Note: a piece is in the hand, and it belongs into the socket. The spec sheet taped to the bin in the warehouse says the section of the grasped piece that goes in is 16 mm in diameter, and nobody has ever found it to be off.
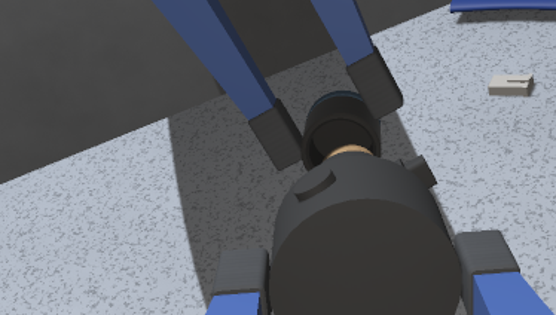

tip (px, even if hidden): [349, 172]
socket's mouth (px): [341, 152]
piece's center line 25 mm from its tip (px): [354, 206]
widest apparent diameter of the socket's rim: 65 px
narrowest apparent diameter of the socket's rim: 60 px
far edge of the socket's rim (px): [338, 182]
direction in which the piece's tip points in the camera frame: [-0.05, -0.42, 0.91]
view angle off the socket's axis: 21°
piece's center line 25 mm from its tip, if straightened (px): [347, 211]
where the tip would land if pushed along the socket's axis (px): [351, 154]

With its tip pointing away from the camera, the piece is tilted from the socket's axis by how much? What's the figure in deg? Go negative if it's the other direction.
3

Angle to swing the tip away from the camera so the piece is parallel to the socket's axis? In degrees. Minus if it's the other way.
-3

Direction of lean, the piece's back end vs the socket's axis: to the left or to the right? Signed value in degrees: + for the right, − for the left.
4

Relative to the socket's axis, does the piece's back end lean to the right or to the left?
right

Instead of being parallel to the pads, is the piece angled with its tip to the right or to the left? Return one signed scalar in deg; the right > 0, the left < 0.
0

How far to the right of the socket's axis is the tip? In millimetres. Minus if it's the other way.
2.9

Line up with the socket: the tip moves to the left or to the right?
left
